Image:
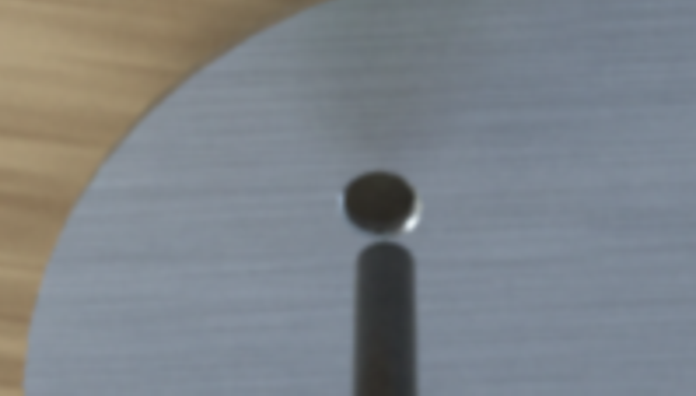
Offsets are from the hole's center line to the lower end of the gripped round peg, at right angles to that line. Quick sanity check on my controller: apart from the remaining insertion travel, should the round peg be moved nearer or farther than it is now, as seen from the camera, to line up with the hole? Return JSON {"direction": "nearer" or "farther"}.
{"direction": "farther"}
